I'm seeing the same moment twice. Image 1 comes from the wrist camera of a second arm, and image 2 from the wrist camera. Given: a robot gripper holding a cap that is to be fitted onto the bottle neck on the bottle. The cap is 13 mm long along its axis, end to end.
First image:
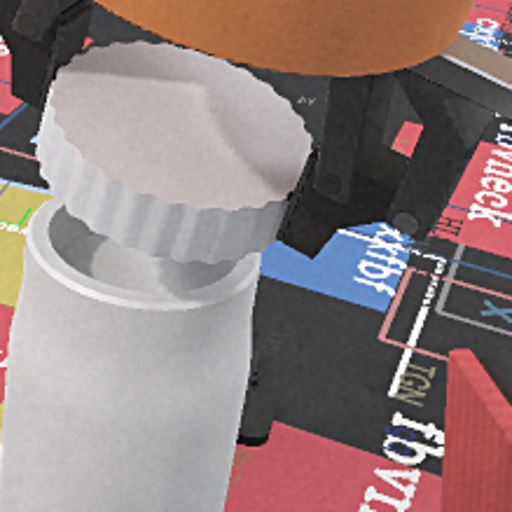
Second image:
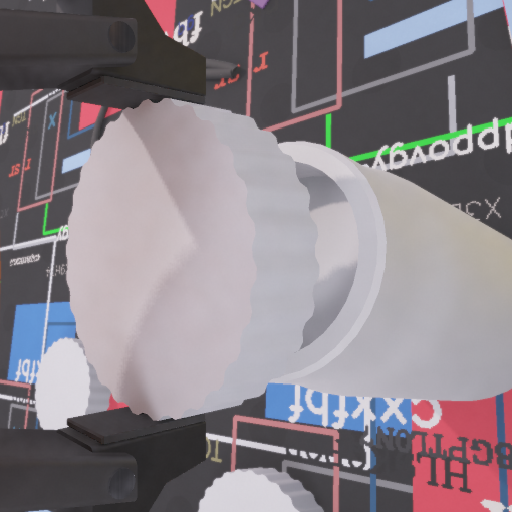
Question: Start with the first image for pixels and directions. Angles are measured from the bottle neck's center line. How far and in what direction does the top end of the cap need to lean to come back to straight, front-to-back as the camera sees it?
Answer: 8° away from the camera
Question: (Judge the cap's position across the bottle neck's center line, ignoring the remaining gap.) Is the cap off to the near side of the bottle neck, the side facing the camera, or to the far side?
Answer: near
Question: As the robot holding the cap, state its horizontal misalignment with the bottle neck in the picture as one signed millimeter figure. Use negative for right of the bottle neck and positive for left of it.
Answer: -3 mm
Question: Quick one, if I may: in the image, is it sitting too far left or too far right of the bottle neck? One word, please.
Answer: right
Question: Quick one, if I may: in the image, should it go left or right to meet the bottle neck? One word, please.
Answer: left
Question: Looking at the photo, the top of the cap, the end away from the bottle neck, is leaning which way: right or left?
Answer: right
